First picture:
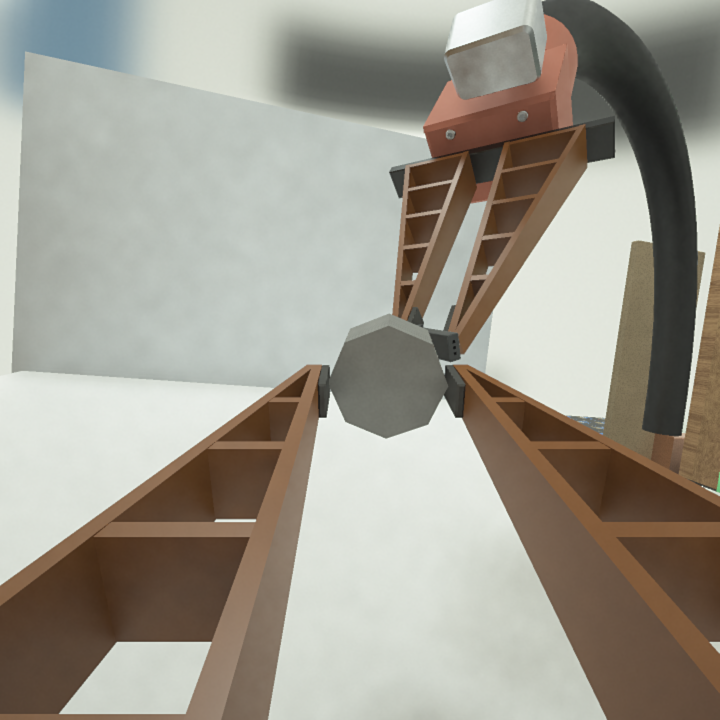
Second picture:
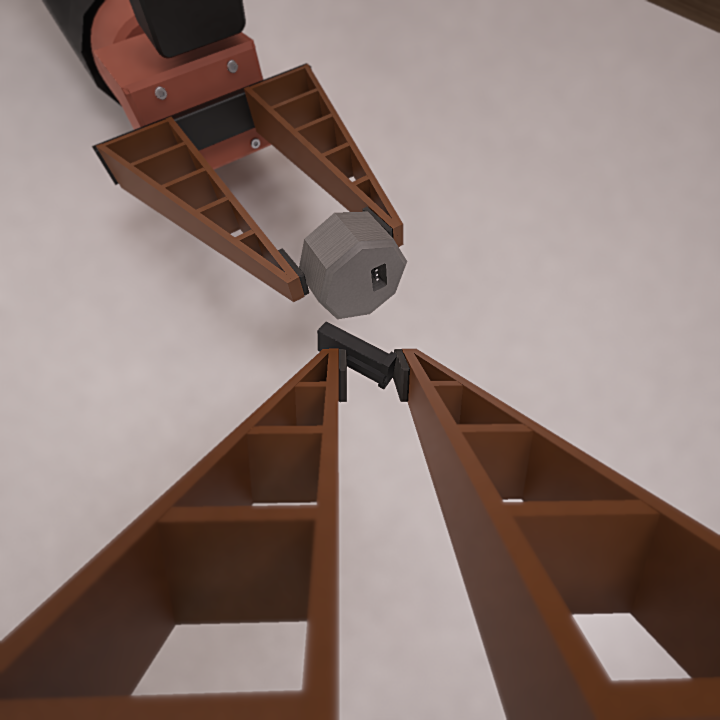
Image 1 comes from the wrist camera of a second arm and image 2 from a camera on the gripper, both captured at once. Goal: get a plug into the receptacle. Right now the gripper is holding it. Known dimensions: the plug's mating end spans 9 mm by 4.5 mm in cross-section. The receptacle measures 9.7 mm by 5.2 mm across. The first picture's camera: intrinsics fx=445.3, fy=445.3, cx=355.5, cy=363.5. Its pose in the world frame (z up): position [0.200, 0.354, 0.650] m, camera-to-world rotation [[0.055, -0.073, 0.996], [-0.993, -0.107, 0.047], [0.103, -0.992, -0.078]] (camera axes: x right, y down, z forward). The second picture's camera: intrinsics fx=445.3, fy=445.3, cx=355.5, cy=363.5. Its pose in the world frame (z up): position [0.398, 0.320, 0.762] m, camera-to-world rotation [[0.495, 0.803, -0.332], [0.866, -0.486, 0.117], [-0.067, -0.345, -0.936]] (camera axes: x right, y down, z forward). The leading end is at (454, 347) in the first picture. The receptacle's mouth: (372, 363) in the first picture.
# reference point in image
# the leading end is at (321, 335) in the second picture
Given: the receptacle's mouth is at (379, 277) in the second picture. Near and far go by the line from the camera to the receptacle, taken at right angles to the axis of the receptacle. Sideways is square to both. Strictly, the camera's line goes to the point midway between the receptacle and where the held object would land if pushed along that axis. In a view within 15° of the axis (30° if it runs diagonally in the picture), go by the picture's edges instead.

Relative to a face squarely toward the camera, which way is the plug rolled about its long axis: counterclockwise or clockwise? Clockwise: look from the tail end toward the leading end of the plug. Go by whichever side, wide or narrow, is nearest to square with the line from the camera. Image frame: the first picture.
clockwise

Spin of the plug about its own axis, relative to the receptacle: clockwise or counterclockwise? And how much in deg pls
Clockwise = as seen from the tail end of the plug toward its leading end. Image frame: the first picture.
clockwise, 9°

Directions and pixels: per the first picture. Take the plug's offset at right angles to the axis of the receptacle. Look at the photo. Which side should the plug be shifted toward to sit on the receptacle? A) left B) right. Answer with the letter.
A

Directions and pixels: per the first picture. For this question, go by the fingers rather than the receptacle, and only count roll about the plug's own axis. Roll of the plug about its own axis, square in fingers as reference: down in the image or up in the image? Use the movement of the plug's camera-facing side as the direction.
down
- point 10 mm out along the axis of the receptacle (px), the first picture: (373, 354)
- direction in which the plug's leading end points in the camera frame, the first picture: [0.43, 0.16, -0.89]
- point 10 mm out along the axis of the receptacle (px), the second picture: (395, 297)
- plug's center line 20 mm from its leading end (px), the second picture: (382, 368)
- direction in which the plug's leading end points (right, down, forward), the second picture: [-0.85, -0.45, 0.28]
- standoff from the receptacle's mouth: 12.5 mm
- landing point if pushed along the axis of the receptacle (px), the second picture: (303, 307)
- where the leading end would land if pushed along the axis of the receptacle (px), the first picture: (460, 359)

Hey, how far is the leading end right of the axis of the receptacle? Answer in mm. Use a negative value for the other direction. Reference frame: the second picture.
-24.0

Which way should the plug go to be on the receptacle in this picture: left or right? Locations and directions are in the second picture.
right
